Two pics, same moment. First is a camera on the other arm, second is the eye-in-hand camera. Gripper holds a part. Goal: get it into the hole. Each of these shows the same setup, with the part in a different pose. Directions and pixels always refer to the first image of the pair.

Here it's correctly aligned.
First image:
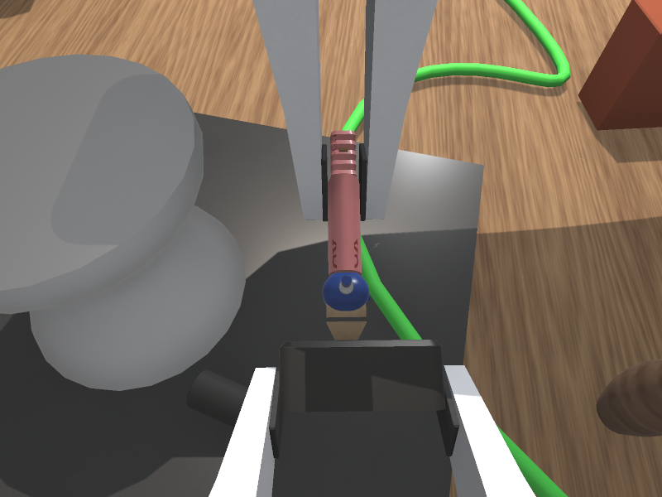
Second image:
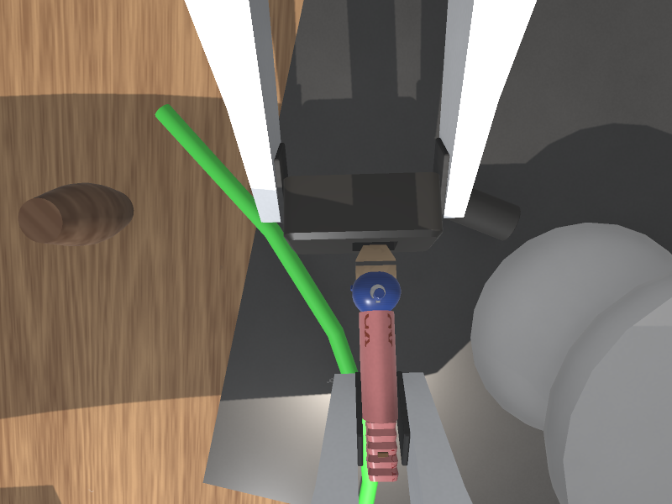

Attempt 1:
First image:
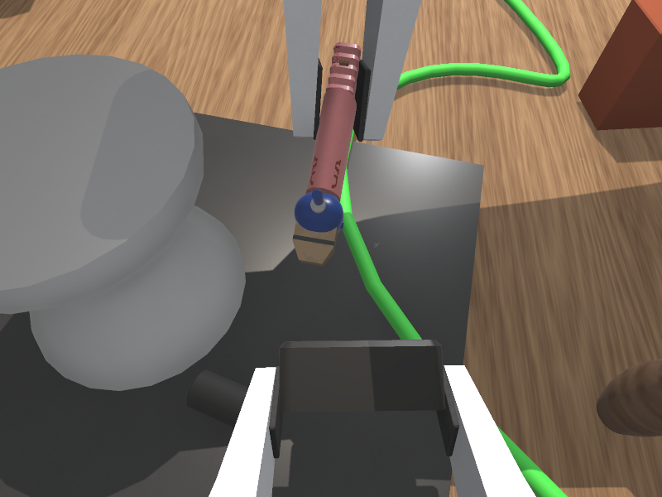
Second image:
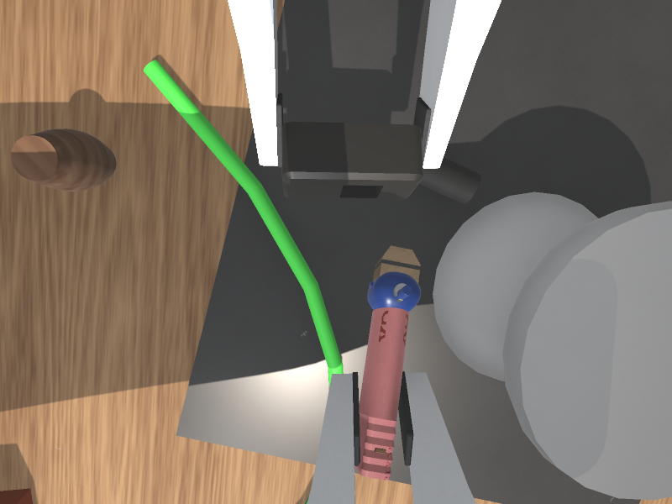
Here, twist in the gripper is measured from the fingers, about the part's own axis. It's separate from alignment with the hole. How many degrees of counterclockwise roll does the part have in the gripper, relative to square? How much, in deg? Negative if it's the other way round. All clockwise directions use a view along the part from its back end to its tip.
-8.4
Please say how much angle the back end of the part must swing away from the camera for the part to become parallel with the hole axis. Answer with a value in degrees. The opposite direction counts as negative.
3.9
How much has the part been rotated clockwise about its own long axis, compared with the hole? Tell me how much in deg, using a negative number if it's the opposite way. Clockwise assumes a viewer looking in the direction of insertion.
0.9
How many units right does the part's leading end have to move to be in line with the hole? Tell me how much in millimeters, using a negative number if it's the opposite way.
9
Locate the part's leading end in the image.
[311, 263]
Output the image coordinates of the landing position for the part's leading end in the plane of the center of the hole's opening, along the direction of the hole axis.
[311, 341]
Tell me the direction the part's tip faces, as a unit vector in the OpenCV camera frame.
[-0.17, 0.98, -0.13]
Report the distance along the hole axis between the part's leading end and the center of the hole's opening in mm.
19 mm

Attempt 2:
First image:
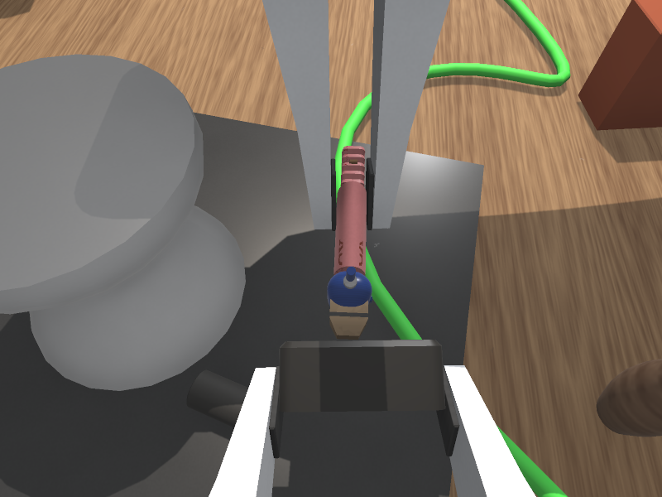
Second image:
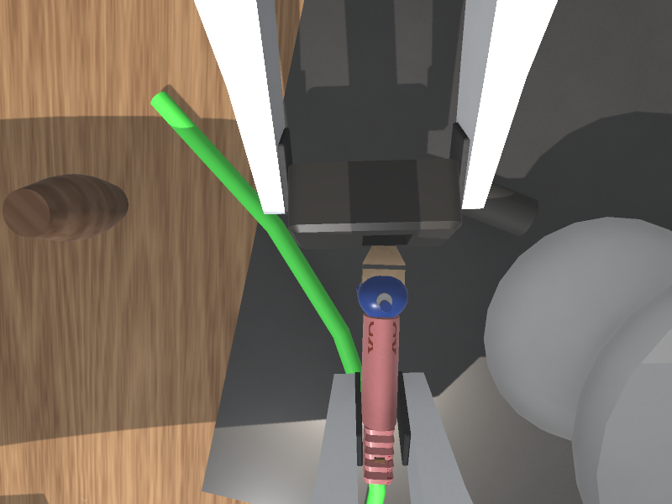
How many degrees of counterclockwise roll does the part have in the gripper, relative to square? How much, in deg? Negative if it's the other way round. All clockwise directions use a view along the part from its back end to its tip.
0.3
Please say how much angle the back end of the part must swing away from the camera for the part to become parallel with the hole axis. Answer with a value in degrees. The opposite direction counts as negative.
-9.7
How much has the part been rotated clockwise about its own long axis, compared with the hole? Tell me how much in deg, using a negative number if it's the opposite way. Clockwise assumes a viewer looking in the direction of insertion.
0.0
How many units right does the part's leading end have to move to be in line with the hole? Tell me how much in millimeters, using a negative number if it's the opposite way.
0
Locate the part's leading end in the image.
[347, 337]
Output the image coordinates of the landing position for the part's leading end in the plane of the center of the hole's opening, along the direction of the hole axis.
[347, 340]
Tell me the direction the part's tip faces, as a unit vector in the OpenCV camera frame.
[-0.04, 0.93, -0.36]
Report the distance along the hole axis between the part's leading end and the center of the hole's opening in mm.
1 mm

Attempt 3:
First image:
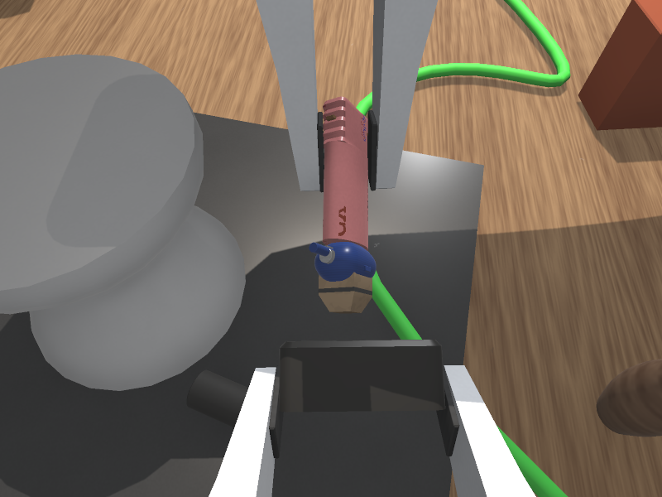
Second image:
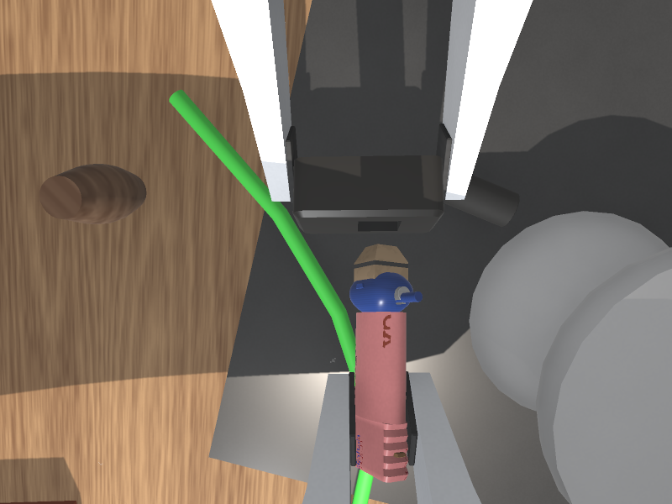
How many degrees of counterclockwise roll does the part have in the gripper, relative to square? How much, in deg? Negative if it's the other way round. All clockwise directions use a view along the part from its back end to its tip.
-30.3
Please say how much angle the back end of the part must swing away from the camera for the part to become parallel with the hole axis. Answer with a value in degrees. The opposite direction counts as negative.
-0.8
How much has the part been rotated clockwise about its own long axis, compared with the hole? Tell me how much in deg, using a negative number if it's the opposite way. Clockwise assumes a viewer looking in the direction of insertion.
30.3
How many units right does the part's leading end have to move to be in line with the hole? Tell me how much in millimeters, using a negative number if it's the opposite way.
0
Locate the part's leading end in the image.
[345, 312]
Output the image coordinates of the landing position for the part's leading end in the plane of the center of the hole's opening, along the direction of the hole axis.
[346, 340]
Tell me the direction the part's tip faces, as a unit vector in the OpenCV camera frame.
[-0.02, 0.98, -0.21]
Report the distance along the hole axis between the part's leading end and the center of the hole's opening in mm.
7 mm

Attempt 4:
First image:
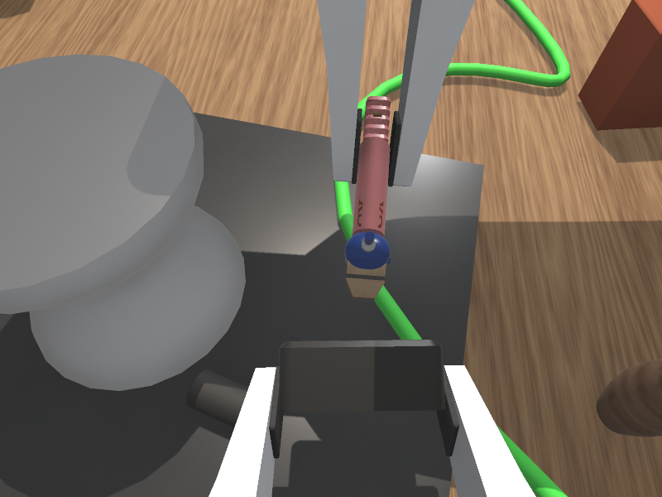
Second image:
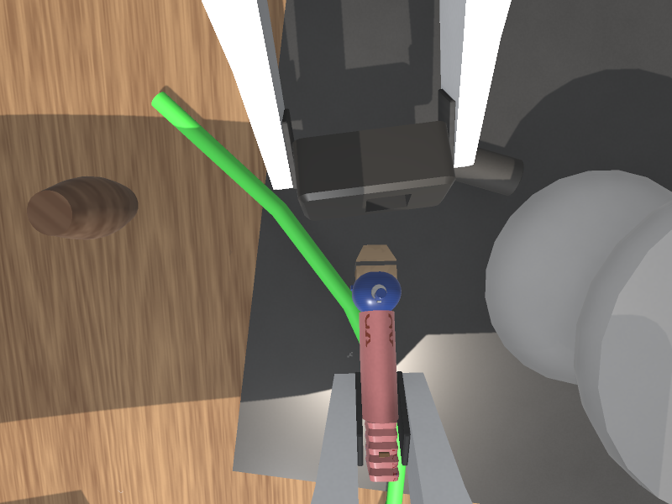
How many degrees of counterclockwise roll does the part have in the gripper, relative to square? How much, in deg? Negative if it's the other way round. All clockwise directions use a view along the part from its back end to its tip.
-1.6
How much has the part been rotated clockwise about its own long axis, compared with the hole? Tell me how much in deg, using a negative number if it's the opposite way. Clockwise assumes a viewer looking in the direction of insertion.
1.9
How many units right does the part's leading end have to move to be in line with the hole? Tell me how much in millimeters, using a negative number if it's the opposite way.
-5
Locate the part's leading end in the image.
[363, 298]
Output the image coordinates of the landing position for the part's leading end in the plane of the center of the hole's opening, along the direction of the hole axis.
[364, 340]
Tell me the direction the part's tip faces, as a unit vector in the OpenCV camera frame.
[-0.09, 0.98, -0.19]
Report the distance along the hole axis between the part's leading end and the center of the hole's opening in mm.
11 mm

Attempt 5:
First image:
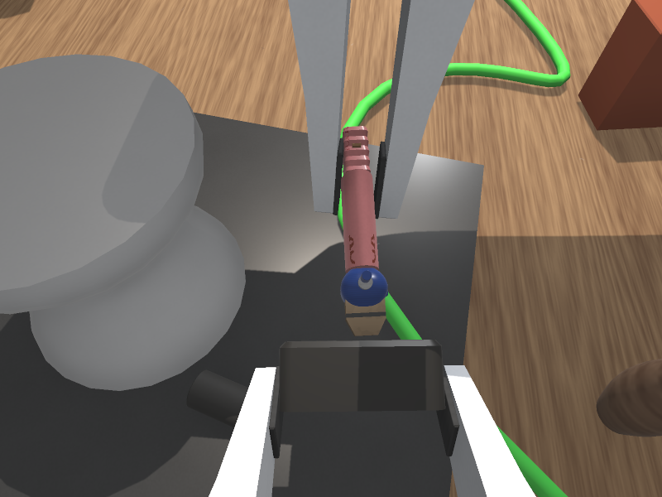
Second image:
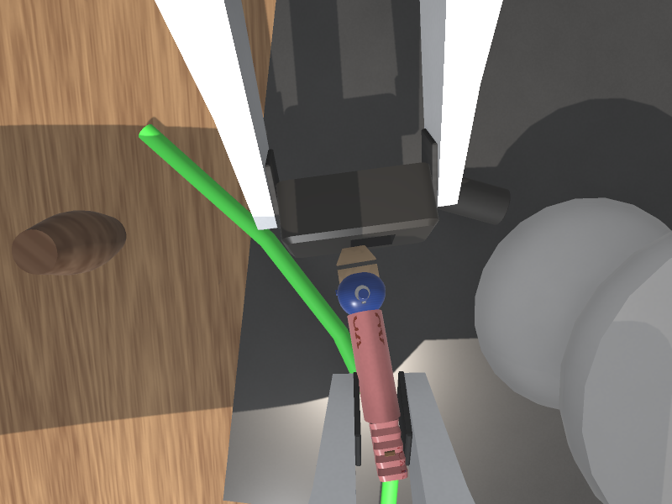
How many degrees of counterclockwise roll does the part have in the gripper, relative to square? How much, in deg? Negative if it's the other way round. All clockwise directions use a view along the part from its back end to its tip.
0.0
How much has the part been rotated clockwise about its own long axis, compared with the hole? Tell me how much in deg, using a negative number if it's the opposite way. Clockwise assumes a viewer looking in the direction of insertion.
0.0
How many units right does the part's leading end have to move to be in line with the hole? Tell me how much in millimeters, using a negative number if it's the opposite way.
-5
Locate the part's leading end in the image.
[366, 335]
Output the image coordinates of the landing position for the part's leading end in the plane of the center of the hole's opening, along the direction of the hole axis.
[366, 340]
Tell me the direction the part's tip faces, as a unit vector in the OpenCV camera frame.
[0.05, 0.98, -0.20]
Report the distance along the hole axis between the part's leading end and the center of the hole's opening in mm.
1 mm
